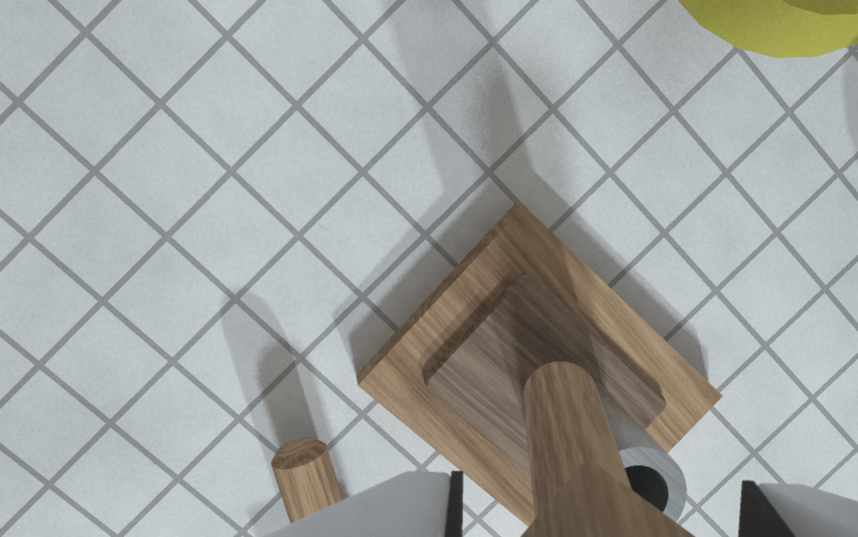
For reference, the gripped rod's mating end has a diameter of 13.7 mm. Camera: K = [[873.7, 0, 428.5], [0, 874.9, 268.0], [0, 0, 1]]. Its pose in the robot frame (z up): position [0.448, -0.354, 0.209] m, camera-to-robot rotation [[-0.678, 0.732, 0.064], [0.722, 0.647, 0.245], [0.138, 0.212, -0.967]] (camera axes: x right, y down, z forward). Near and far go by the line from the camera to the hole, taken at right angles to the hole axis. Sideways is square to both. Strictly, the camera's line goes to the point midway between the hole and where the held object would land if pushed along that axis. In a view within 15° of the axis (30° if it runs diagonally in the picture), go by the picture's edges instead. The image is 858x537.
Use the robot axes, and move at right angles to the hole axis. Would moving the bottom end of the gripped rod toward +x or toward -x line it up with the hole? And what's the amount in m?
0.0057 m +x

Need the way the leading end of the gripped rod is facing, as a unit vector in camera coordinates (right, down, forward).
[0.07, -0.20, 0.98]

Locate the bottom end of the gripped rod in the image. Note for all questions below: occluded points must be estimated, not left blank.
[559, 393]

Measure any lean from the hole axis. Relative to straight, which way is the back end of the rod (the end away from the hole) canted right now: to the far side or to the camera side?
Camera side

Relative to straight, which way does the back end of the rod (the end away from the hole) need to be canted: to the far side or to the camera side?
Far side

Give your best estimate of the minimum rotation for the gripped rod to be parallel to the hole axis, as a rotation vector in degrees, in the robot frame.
[-9, -8, 0]

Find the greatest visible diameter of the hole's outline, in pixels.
71

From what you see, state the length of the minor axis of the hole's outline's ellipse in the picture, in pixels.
62

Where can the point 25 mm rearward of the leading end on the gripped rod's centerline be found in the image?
[571, 447]

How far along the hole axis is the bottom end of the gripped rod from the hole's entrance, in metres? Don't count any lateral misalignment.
0.0024 m

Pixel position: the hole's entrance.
[634, 498]

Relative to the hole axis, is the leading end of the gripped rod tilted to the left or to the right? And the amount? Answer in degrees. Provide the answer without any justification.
9° right

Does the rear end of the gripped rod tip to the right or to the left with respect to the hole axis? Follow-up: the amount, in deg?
9° left

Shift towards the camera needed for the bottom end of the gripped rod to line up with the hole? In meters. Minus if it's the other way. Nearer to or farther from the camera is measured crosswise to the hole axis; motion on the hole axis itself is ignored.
-0.0290

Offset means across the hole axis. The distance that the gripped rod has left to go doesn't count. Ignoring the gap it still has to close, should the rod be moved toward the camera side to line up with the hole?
No

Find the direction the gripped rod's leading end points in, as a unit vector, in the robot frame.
[-0.13, 0.16, -0.98]

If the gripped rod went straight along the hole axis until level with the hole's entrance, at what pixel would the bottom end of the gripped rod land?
[555, 388]

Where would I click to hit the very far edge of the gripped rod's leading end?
[574, 413]
